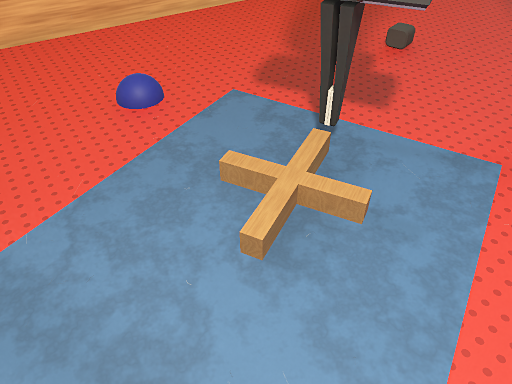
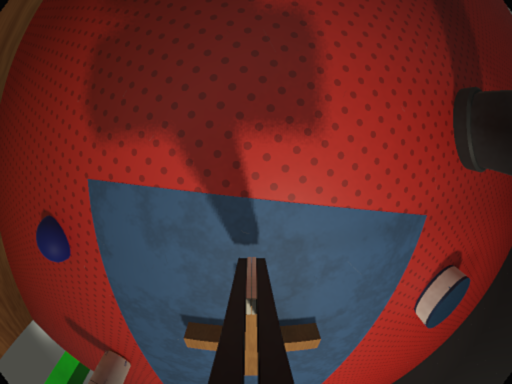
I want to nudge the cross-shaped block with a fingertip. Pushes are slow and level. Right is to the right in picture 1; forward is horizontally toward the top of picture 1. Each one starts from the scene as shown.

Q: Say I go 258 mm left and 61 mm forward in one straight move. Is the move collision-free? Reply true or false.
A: true

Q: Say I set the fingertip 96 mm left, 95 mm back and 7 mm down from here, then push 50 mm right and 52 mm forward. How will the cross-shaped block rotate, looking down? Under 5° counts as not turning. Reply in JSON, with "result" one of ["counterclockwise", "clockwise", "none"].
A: {"result": "clockwise"}

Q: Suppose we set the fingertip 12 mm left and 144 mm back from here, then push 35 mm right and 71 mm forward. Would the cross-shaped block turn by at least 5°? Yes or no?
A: Yes
